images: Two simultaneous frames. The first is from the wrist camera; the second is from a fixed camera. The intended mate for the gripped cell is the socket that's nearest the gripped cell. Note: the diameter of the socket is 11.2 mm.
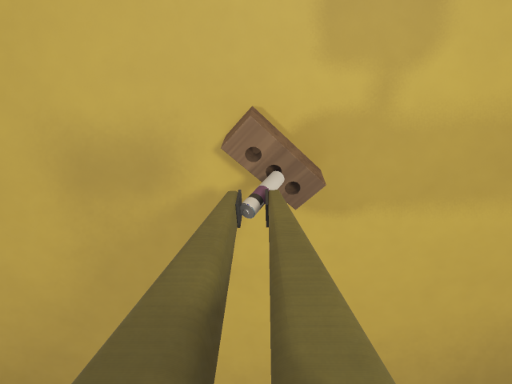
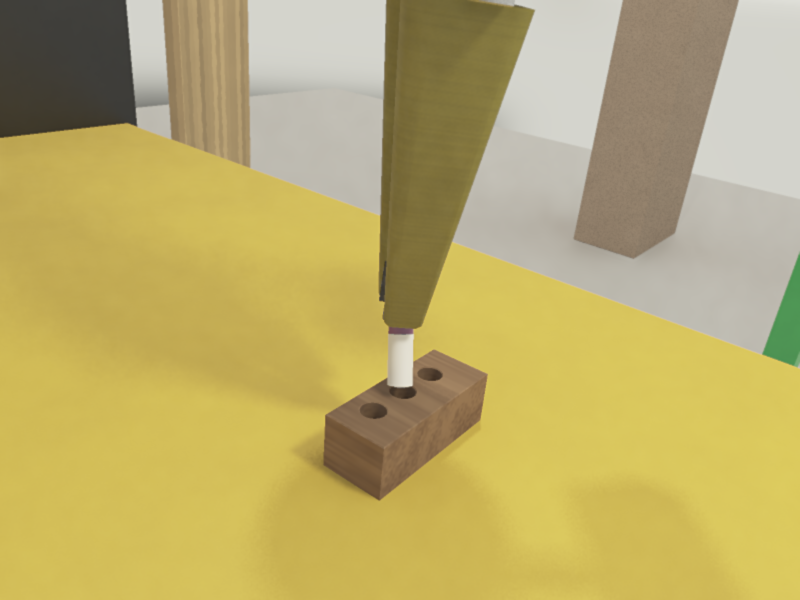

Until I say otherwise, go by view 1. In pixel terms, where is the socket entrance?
(273, 172)
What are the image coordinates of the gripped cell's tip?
(277, 177)
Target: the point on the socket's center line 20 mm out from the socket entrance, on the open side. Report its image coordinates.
(274, 186)
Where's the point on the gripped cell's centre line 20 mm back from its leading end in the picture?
(264, 191)
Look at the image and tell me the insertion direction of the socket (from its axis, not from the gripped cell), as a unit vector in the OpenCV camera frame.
[0.04, -0.51, 0.86]
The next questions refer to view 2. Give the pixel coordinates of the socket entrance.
(402, 390)
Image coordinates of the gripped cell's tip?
(399, 385)
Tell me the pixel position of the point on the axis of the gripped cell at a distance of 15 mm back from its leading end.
(400, 349)
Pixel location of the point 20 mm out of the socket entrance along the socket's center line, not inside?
(407, 350)
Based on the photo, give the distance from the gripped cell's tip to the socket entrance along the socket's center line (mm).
4
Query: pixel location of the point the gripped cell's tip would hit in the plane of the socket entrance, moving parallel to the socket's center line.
(399, 394)
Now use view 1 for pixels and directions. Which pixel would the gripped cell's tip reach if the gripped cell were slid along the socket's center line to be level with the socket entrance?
(277, 174)
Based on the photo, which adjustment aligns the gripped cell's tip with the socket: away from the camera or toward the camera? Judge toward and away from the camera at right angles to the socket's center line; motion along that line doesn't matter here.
toward
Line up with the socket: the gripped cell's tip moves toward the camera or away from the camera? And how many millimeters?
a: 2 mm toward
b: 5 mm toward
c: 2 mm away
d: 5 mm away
a
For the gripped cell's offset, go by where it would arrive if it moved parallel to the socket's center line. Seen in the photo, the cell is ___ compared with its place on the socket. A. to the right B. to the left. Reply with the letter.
A
